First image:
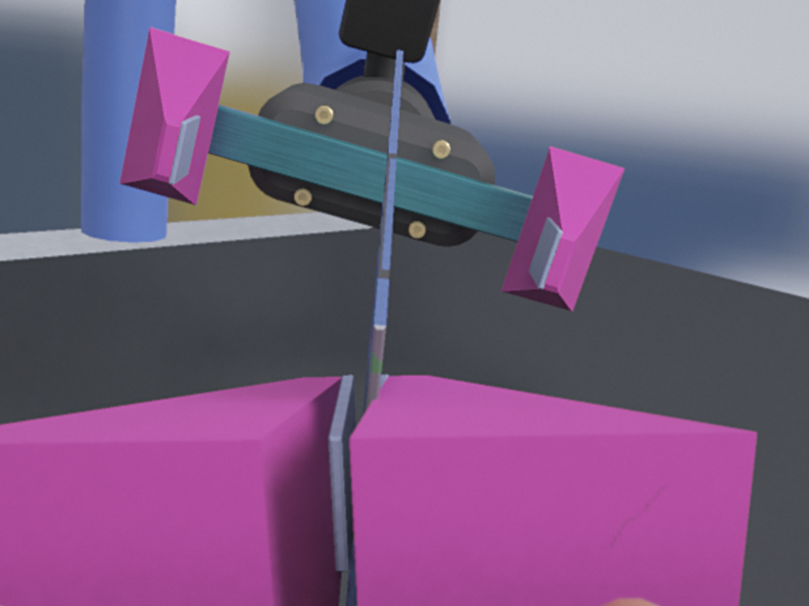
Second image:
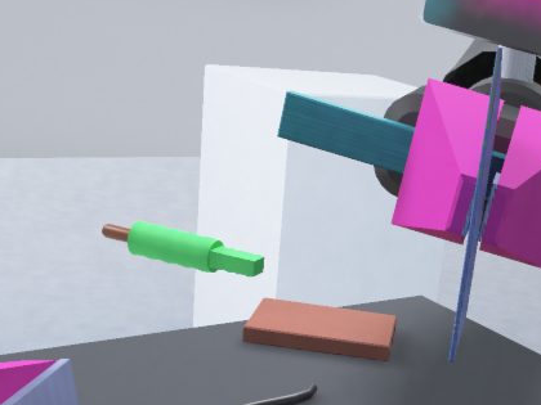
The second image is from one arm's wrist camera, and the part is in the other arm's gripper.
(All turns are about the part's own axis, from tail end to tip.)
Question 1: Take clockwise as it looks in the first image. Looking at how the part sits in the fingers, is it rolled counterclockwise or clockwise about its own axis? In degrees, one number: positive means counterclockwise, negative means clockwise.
-7
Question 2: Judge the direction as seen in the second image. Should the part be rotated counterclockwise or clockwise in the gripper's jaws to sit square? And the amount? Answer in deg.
Clockwise, 7°
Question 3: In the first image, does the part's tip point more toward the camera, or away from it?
Away
